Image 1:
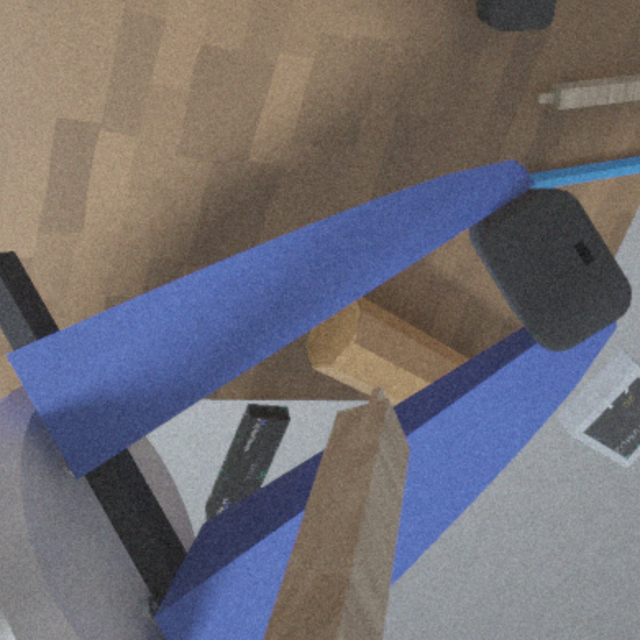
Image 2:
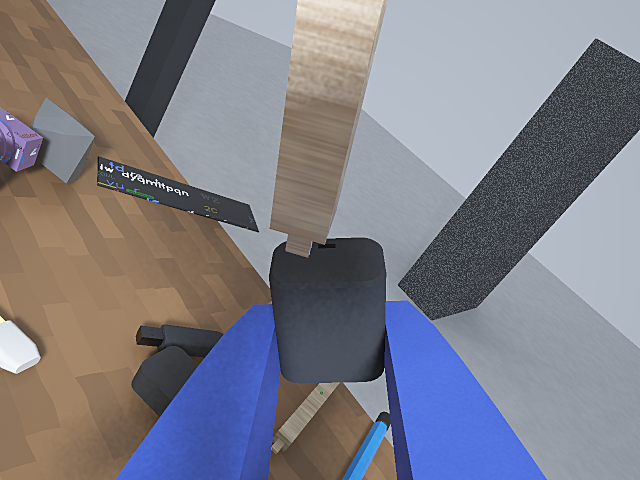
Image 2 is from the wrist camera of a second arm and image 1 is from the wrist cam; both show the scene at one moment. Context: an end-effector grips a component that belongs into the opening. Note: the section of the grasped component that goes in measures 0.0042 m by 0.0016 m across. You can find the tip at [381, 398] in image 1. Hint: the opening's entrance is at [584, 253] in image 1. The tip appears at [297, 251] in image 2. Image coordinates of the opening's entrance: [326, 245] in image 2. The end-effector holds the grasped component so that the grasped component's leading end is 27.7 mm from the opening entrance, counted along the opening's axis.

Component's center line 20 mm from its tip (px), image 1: [359, 491]
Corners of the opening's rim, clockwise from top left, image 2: [318, 244], [335, 243], [335, 247], [318, 248]
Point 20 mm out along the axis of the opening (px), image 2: [323, 180]
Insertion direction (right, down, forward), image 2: [0.05, 0.85, 0.53]
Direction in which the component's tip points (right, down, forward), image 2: [-0.16, 0.68, 0.71]
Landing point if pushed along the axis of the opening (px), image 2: [307, 364]
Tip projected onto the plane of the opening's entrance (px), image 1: [388, 354]
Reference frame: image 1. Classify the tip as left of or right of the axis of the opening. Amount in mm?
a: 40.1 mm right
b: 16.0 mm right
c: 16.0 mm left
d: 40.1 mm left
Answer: d
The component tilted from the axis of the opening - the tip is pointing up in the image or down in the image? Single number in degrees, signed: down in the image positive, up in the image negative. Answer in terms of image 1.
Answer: -17.6
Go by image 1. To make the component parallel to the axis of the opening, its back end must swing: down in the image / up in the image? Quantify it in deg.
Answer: 17.6° up
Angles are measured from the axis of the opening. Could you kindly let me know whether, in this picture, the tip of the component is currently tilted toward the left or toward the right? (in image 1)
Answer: The tip is tilted toward the right.
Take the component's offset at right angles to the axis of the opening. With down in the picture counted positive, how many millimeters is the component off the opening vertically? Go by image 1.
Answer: 20.4 mm
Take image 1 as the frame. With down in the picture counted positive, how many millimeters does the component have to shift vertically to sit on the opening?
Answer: -20.4 mm
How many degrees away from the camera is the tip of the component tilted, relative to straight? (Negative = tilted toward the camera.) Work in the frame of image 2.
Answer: 14.8°
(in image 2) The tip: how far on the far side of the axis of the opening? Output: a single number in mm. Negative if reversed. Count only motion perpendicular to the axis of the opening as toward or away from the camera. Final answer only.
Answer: -44.5
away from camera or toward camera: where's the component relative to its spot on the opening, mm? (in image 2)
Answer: toward camera, 44.5 mm
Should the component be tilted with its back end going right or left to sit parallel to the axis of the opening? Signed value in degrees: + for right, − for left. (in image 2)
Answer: -11.2
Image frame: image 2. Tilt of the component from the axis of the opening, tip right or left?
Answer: Left
